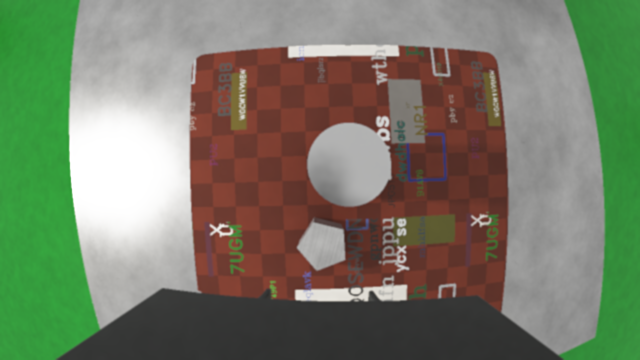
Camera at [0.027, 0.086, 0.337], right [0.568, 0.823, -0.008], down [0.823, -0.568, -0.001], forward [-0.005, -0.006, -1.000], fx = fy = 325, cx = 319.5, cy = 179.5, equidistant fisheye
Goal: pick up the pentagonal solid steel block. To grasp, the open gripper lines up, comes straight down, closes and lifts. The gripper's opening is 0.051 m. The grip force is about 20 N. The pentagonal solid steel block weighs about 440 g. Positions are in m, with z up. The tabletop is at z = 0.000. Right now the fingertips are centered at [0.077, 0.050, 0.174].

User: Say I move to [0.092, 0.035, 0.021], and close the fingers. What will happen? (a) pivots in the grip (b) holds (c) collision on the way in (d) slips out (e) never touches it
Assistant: d

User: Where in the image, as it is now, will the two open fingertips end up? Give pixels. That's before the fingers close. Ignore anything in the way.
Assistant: [292, 262] and [343, 263]

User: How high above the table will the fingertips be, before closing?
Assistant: 0.021 m

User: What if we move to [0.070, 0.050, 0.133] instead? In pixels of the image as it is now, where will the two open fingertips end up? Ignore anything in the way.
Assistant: [275, 265] and [354, 267]

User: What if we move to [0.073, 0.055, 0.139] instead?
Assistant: [283, 267] and [364, 269]
